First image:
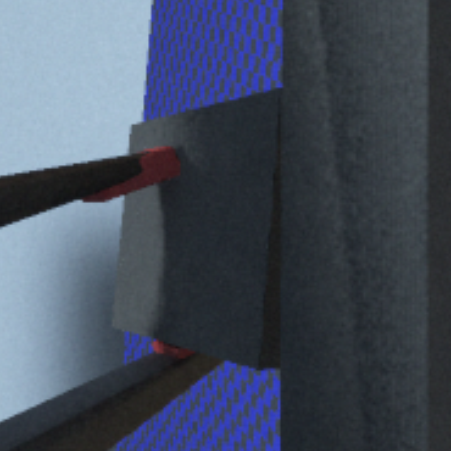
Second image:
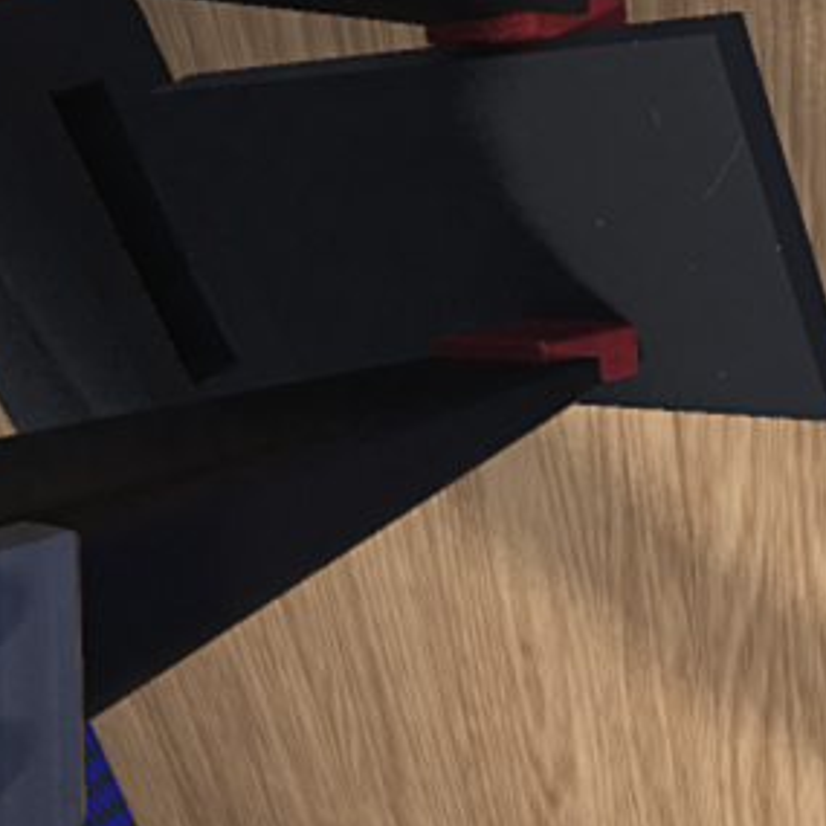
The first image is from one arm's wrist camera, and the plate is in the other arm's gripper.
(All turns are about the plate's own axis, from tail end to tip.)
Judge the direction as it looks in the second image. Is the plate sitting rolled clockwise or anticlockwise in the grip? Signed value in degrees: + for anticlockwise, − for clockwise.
27
